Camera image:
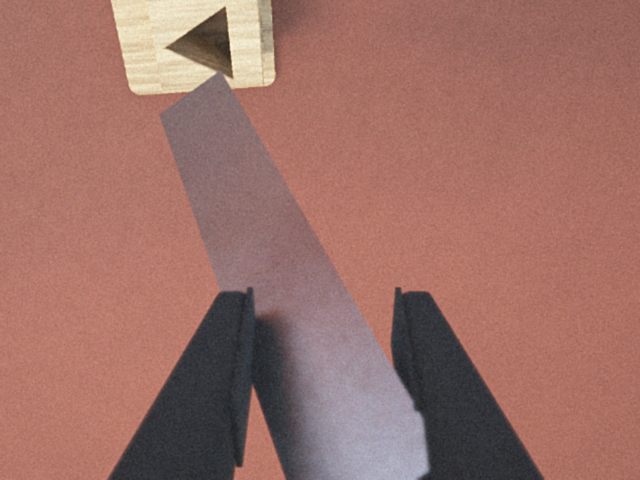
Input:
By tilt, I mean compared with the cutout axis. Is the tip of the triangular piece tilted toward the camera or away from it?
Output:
toward

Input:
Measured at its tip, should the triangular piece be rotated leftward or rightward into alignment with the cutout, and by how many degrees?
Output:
Rightward, 12°

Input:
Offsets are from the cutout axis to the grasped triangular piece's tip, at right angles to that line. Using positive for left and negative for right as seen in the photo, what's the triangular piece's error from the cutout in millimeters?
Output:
+1.5 mm

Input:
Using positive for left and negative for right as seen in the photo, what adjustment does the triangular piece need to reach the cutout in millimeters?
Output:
-1.5 mm

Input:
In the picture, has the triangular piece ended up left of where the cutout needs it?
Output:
Yes
